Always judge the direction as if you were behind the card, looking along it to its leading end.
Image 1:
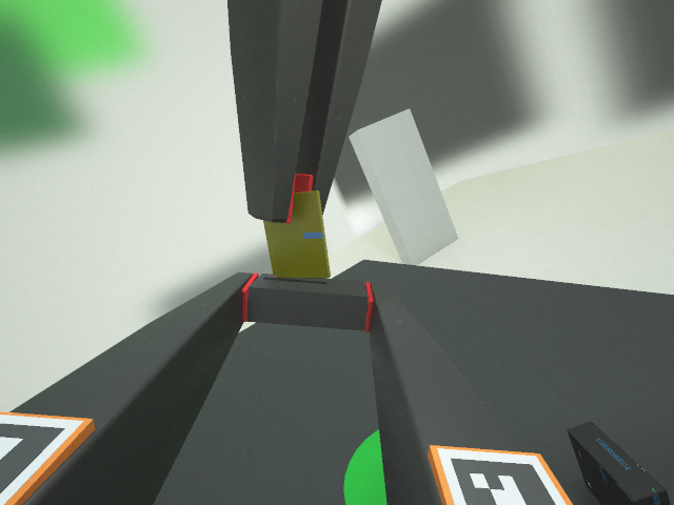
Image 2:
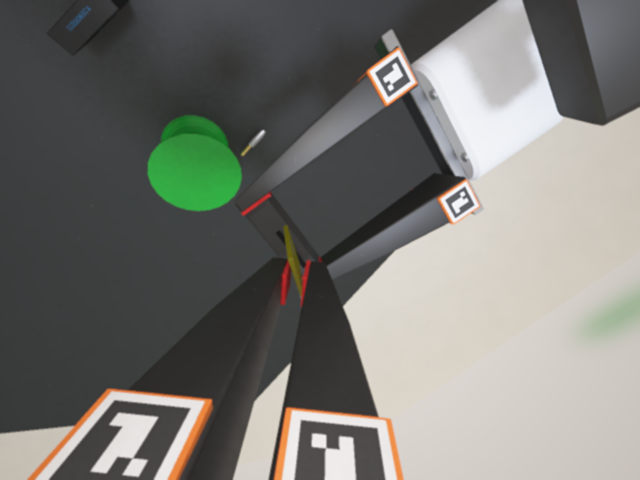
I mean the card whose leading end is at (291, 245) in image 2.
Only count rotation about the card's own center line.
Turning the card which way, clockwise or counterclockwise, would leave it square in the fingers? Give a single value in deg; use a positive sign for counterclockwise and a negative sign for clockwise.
-18
